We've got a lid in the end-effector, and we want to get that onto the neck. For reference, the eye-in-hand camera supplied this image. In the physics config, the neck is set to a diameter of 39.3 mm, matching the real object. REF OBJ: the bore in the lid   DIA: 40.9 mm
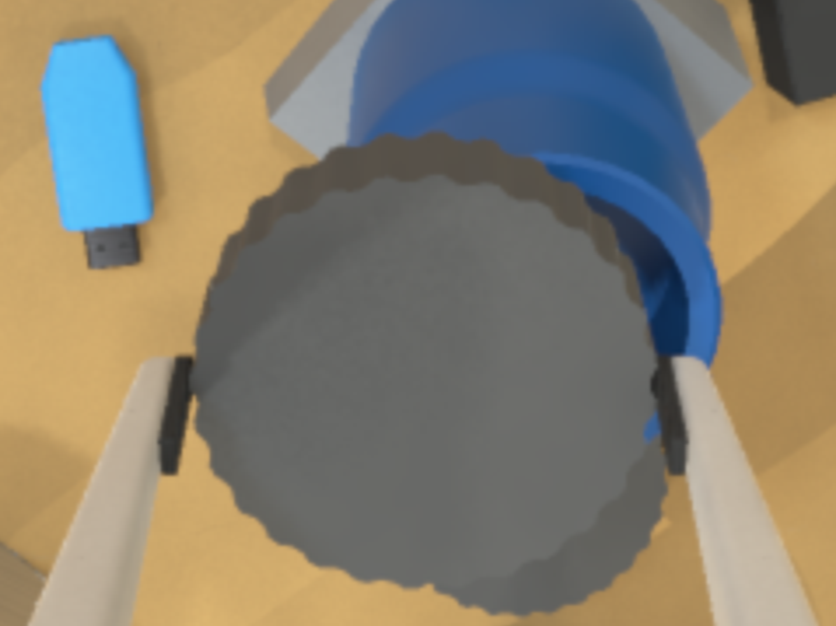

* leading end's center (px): (423, 340)
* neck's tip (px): (538, 327)
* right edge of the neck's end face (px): (715, 316)
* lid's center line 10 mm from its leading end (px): (423, 386)
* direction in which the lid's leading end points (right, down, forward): [0.00, -0.45, 0.89]
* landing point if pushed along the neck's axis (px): (423, 306)
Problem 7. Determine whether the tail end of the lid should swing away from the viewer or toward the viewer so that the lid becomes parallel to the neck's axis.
away
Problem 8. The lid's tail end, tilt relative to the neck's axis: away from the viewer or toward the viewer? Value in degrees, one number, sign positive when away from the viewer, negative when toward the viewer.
-3
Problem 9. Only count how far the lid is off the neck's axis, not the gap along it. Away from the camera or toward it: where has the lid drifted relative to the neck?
Toward it
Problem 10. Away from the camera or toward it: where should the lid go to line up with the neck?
Away from it
